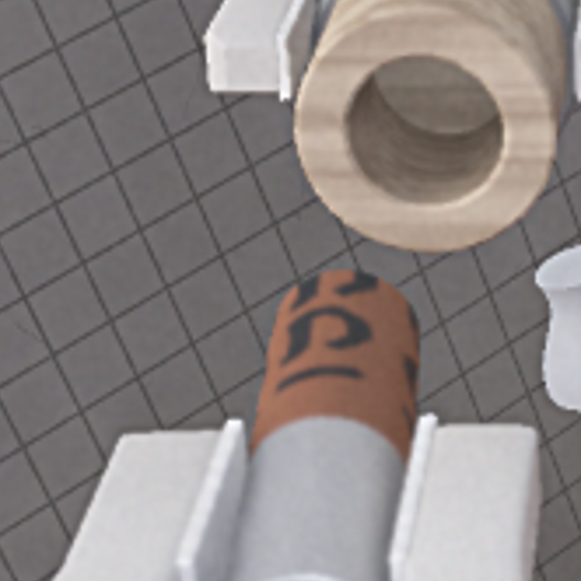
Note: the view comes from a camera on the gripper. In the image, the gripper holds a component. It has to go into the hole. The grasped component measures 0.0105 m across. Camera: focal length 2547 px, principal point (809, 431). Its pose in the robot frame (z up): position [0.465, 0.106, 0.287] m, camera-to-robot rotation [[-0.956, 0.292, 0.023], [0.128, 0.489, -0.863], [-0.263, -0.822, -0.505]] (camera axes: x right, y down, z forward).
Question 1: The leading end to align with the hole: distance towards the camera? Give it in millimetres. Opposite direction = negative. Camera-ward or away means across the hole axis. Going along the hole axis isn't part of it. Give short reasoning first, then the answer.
Leading end at (347, 334), hole at (425, 134)
Gap along the axis ≈ 39.1 mm
Pushed straight in, it lands at (403, 149)
Its miss has a component of 20.9 px away from the camera
Scale that way ≈ 10.95 px/mm
Offset = 20.9 / 10.95 = 1.9 mm
Final answer: 1.9

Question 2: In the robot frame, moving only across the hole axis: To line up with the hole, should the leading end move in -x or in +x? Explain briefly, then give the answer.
Move right ≈ 1.4 mm, along [-0.82, 0.10, -0.57]
Move away from the camera ≈ -1.9 mm, along [0.57, 0.03, -0.82]
x: 1.4 × -0.82 + -1.9 × 0.57 = -2.2 mm
Final answer: -x

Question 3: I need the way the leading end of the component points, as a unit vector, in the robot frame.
[-0.01, -1.00, -0.05]

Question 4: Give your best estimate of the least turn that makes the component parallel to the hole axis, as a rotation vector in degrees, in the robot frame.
[2, 0, -4]

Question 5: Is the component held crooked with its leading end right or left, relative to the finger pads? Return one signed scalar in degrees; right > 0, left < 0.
-4

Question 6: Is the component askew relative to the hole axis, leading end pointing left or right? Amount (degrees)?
4° left

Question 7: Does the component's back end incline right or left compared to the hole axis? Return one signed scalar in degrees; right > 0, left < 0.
4

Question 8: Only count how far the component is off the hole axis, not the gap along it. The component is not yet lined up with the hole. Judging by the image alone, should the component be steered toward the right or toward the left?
Toward the right
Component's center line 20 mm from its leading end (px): (331, 463)
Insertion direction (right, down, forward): [-0.04, -0.44, 0.90]
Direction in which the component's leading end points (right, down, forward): [-0.11, -0.45, 0.89]
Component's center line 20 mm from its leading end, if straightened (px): (309, 460)
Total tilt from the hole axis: 4°
